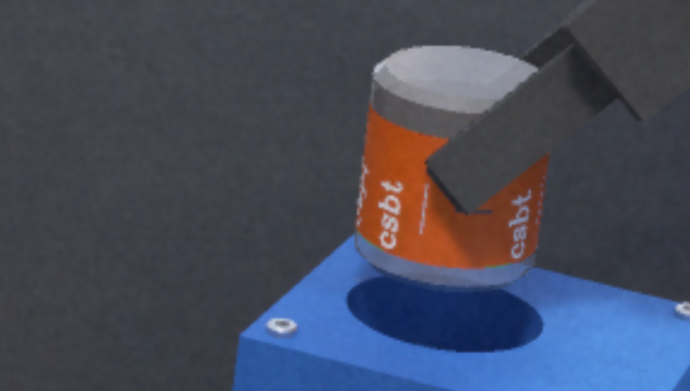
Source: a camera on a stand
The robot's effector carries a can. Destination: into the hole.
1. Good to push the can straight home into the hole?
No. Move the can 1.7 mm right and 6.4 mm closer to the camera. Then push it straight in.
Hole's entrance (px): (444, 311)
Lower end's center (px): (442, 261)
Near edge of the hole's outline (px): (439, 349)
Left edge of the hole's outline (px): (346, 297)
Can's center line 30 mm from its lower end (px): (462, 101)
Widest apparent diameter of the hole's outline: 198 px
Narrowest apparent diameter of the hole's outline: 74 px
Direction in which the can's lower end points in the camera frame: [-0.11, 0.93, 0.34]
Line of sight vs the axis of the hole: 68°
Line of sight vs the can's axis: 68°
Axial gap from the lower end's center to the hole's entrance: 6.9 mm
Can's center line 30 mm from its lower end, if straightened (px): (466, 101)
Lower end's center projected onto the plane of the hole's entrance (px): (437, 297)
